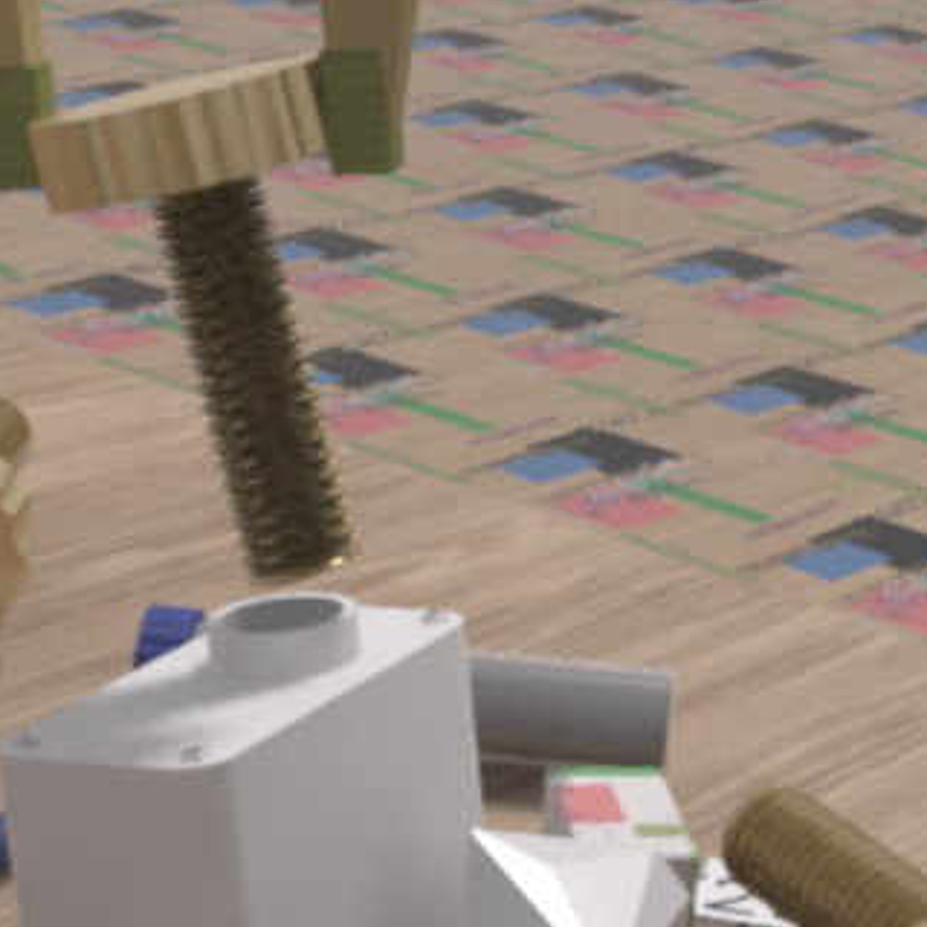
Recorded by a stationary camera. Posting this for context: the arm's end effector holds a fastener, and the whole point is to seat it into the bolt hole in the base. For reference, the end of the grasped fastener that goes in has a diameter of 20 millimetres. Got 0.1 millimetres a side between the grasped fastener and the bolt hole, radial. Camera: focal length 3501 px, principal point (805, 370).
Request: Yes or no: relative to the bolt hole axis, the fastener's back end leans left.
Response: Yes

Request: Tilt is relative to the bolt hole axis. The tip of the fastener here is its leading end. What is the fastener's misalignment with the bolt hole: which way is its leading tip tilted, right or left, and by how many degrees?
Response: Right, 8 degrees

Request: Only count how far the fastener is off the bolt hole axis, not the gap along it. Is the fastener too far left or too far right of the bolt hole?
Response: right

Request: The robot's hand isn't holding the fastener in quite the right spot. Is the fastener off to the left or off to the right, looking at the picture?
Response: It's off to the right.
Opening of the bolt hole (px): (281, 614)
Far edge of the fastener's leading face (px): (304, 557)
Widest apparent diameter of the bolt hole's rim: 127 px
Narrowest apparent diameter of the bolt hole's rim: 33 px
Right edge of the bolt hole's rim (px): (343, 606)
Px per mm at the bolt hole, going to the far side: 1.6
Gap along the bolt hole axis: 7.3 mm
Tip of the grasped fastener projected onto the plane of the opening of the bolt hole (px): (310, 612)
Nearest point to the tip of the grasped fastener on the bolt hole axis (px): (276, 570)
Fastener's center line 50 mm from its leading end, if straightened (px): (271, 263)
